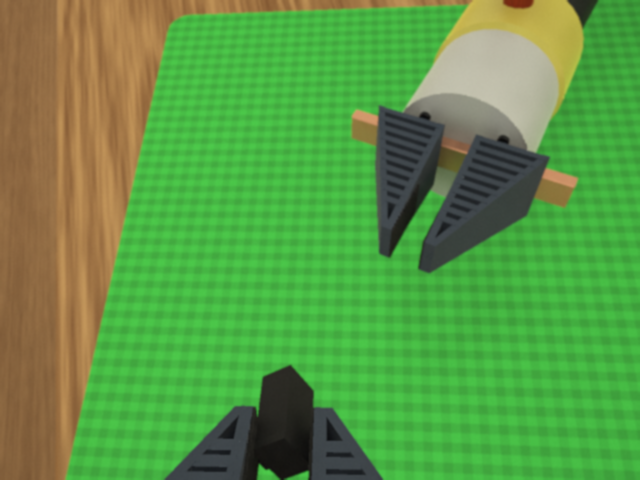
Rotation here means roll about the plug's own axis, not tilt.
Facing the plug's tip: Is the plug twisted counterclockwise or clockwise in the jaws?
Clockwise
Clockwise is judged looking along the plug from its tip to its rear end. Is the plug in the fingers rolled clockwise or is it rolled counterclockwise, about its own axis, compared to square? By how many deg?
Clockwise, 32°
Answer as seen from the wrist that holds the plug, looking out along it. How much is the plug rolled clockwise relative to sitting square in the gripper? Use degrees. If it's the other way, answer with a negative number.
-32
